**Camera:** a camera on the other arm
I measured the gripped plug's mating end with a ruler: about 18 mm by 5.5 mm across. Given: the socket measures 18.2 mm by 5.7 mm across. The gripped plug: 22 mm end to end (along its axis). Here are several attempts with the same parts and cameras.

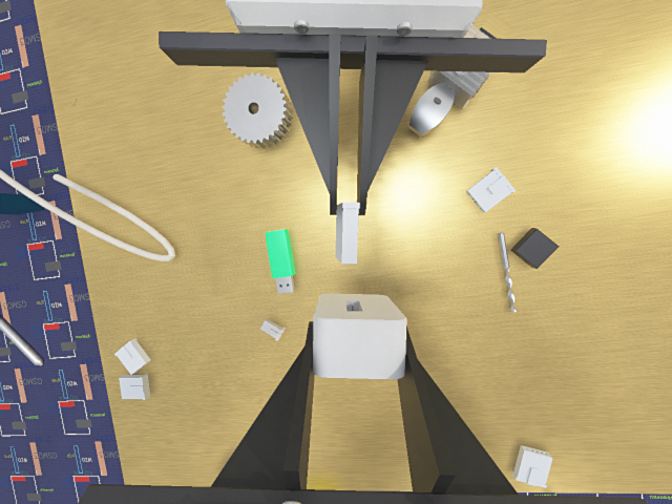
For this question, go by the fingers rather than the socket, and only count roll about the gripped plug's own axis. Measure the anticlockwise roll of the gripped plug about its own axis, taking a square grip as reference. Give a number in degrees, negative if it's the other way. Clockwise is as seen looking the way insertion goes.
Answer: 7.8

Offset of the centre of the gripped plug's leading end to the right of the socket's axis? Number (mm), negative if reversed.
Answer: -3.7

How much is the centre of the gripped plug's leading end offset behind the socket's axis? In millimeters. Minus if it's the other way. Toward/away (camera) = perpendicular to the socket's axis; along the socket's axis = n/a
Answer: 0.3

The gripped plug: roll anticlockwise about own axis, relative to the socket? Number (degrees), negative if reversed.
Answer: 7.8

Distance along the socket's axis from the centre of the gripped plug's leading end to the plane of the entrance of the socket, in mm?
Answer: 17.3 mm

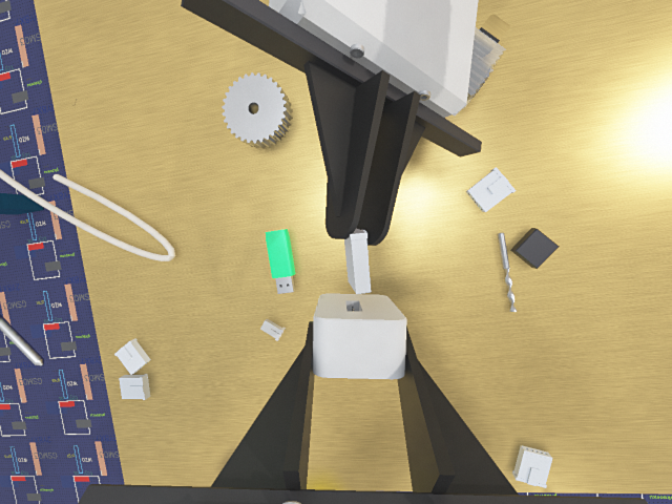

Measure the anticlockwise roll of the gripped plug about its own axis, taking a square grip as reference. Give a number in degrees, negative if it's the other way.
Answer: -27.4

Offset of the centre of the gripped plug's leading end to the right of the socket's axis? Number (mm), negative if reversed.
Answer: 1.9

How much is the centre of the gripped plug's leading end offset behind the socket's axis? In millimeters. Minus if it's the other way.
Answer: 0.6

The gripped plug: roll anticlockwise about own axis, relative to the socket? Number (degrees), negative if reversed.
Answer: 6.8

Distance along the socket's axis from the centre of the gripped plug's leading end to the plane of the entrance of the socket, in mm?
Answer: 7.2 mm

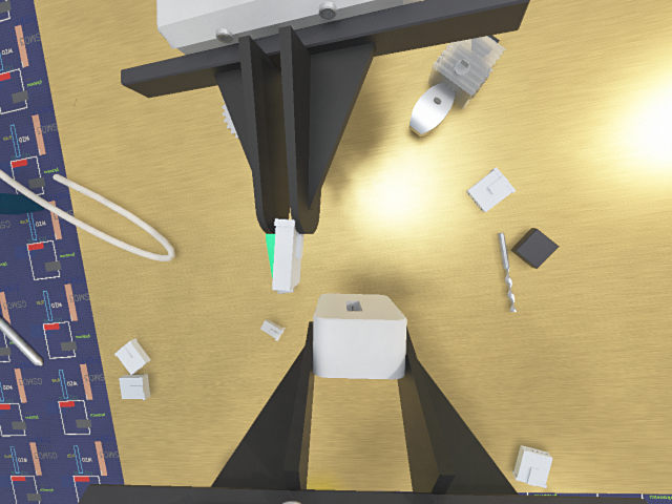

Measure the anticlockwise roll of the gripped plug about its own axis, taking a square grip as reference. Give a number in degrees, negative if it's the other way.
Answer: 15.1

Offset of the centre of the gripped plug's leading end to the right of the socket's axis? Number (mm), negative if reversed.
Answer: -24.2

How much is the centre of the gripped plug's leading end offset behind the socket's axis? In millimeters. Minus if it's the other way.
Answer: -14.3

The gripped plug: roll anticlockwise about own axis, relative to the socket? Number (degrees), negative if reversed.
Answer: -2.7

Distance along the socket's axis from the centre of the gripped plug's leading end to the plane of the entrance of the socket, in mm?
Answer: 9.4 mm

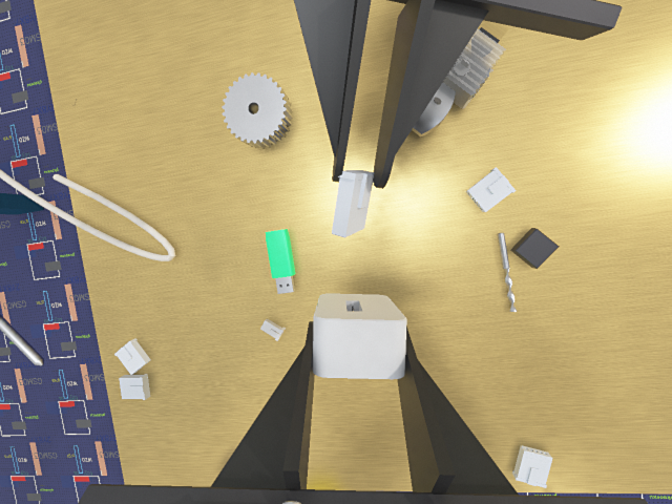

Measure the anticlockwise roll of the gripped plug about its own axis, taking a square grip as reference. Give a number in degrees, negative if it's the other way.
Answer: -29.8

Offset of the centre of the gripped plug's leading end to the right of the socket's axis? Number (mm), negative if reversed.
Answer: -2.5

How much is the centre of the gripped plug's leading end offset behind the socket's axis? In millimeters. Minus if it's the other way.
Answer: -3.3

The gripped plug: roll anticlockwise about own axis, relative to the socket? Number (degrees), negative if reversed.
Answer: -25.1

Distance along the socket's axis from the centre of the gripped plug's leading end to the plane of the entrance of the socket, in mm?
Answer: 28.7 mm

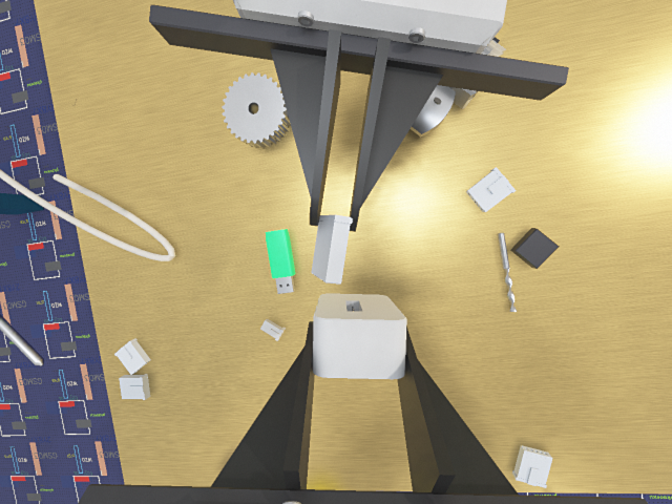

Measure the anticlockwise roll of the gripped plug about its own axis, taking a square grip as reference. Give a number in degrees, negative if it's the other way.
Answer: 19.7

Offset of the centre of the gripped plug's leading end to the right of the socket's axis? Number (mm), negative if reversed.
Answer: -10.8

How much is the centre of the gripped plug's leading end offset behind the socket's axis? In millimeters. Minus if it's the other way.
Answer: -11.0

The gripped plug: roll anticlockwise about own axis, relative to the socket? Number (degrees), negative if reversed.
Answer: 19.7

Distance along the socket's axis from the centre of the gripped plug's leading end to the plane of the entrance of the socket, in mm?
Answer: 11.8 mm

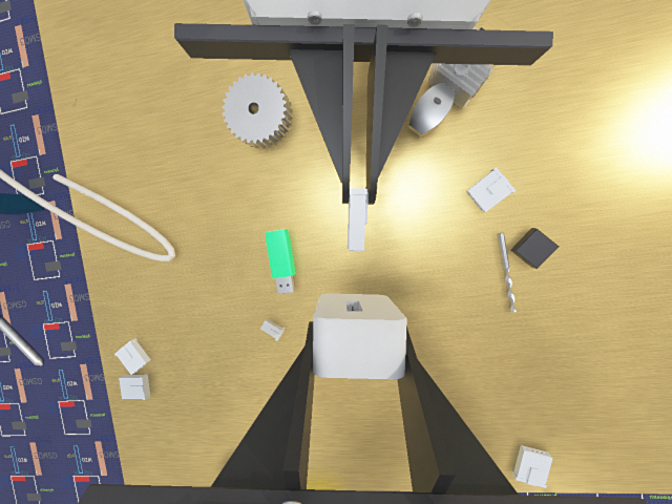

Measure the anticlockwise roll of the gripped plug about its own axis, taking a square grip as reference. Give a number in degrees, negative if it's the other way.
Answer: 0.0

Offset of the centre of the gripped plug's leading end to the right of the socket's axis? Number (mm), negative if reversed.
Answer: 0.0

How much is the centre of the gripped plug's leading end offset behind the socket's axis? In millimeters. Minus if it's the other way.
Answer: 0.0

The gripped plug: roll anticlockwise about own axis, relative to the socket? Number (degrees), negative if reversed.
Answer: 0.0

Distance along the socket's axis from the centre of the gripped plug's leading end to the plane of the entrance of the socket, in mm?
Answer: 21.7 mm

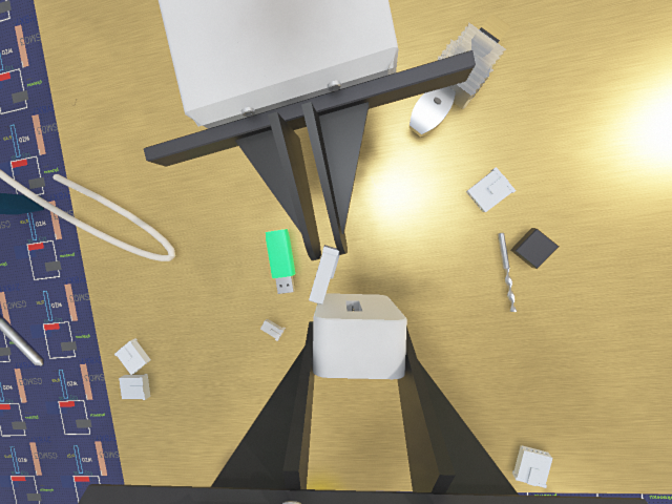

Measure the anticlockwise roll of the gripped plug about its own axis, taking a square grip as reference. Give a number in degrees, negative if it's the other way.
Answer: 11.4

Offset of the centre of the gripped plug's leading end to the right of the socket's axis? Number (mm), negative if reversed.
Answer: -15.1

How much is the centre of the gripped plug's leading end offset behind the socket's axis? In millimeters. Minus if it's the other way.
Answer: 8.9

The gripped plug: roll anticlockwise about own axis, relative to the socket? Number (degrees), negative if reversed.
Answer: 2.3

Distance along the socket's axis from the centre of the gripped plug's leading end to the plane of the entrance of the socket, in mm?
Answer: 0.9 mm
